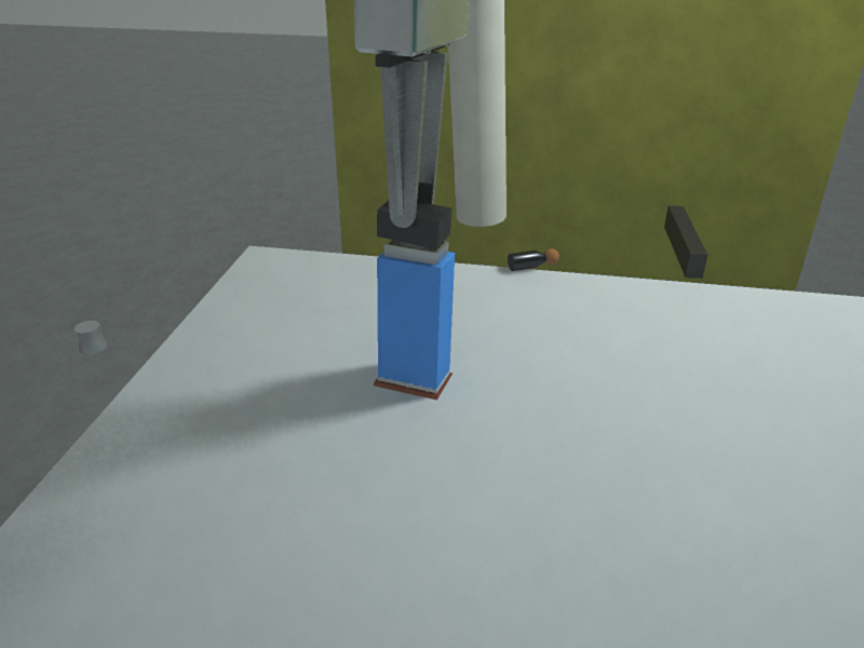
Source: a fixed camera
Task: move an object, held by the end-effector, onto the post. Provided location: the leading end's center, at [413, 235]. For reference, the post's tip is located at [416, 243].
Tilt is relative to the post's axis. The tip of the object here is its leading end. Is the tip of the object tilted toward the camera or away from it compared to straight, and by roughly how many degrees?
Away from the camera, 4°
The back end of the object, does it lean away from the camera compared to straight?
No
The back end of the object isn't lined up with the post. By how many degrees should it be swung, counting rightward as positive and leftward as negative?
-2°
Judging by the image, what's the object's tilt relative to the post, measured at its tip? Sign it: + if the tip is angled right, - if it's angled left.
-2°
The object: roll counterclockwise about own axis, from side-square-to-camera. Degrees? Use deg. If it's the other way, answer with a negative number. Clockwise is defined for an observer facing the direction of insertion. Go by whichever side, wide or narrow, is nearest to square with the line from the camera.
-20
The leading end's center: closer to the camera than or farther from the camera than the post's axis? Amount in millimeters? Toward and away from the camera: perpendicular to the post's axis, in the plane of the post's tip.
closer, 5 mm
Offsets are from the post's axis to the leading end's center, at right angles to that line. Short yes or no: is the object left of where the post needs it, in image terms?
Yes
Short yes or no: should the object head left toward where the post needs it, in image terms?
No
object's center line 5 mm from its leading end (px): [414, 228]
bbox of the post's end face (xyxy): [384, 233, 448, 253]
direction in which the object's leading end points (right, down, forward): [-0.06, 0.85, 0.53]
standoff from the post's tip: 7 mm
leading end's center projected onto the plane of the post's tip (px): [413, 245]
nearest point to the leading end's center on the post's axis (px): [416, 232]
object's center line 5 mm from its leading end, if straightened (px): [413, 228]
